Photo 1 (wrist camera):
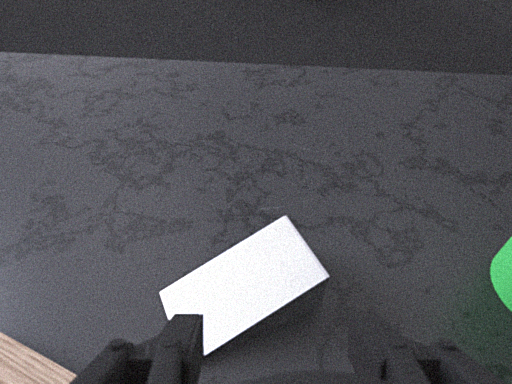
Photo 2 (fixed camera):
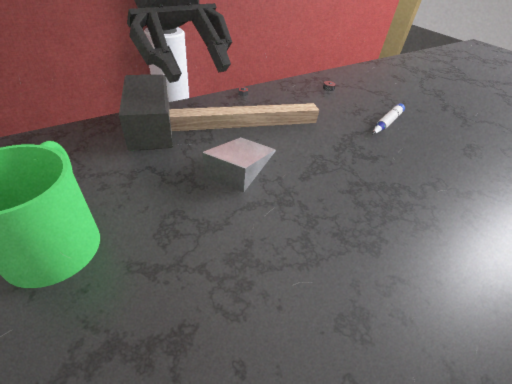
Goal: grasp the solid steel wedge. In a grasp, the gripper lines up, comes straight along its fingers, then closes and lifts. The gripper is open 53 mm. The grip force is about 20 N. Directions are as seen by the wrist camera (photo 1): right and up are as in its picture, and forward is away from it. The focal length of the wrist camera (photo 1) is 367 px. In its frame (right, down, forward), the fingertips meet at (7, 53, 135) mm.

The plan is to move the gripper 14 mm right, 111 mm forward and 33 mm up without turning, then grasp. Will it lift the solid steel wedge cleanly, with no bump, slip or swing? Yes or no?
No

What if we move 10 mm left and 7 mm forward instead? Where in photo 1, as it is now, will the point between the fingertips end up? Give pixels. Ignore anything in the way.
(250, 328)

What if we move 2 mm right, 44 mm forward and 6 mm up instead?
(274, 288)

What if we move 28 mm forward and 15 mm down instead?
(272, 344)

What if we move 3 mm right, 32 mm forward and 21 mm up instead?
(278, 261)
